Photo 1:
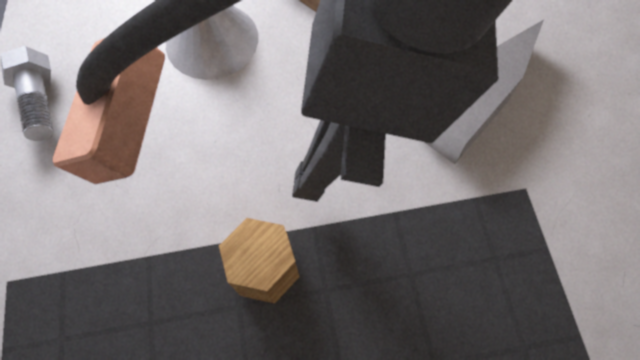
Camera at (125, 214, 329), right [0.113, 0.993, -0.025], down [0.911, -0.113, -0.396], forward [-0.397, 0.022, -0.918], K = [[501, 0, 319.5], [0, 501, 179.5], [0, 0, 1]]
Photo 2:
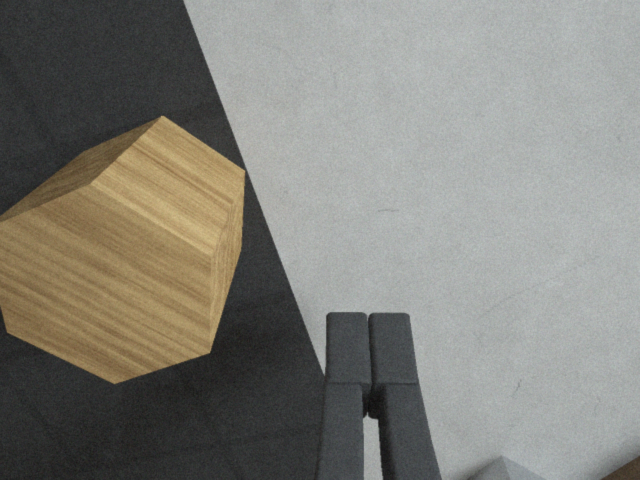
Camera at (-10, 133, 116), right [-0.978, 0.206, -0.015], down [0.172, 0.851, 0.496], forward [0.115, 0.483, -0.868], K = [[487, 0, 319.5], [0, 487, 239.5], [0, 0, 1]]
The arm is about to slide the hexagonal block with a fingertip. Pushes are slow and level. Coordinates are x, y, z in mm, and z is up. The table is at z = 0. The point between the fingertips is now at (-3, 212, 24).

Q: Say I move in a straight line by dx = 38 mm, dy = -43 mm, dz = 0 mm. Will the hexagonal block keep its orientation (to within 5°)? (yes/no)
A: no
